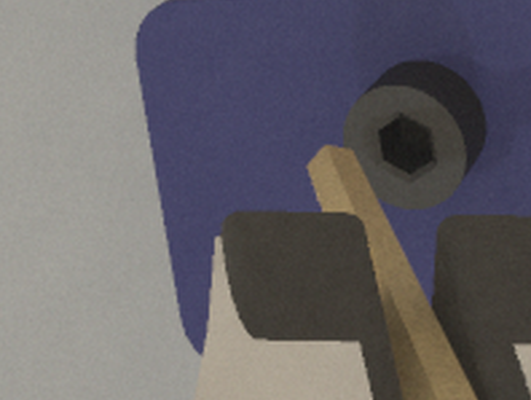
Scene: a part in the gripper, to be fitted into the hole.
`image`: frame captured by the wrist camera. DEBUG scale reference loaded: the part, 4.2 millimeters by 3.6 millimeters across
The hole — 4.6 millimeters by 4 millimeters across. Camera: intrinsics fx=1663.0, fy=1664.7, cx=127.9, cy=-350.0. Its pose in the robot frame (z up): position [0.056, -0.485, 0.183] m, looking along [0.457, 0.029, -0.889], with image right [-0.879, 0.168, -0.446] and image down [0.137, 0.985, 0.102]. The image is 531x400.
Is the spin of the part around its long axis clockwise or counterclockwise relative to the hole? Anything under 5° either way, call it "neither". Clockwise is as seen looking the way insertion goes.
counterclockwise
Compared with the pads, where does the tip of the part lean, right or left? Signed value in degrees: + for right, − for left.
0
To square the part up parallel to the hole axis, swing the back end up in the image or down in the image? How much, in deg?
9° down
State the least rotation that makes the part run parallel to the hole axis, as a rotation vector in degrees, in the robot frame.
[-4, 27, 0]
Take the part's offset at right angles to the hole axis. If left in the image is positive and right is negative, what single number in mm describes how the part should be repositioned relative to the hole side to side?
-3.8 mm
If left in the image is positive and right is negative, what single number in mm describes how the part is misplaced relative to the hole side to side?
+3.8 mm
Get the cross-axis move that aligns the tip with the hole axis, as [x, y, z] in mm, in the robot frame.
[-3.9, 0.0, 0.0]
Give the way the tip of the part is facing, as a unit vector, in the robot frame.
[0.46, 0.07, -0.89]
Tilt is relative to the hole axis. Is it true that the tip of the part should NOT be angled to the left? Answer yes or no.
yes
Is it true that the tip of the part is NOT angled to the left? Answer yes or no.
no
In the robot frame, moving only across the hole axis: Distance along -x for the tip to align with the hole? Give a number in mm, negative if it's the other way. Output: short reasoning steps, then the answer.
Move right ≈ 3.8 mm, along [-0.98, 0.19, 0.00]
Move down in the image ≈ -0.7 mm, along [0.19, 0.98, 0.00]
x: 3.8 × -0.98 + -0.7 × 0.19 = -3.9 mm
Answer: +3.9
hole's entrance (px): [403, 147]
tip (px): [333, 170]
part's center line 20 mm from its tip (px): [371, 257]
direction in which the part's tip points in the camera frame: [0.01, 0.04, 1.00]
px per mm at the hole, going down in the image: 12.7
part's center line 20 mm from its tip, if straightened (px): [227, 290]
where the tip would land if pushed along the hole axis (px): [354, 146]
